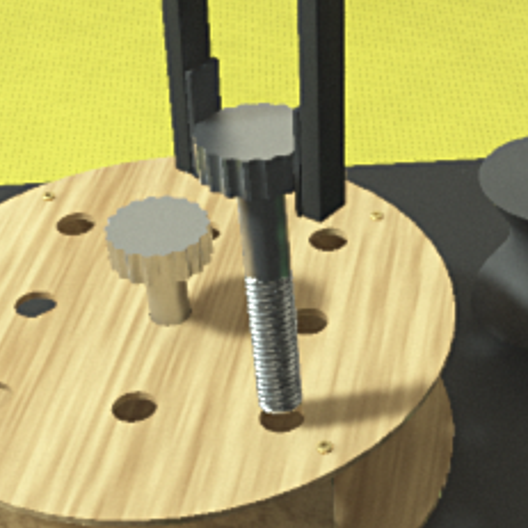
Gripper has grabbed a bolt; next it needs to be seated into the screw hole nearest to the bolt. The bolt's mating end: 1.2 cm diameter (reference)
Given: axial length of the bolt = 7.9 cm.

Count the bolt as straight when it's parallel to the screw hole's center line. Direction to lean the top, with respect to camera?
Toward the camera.

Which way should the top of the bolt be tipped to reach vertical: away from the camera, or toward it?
toward
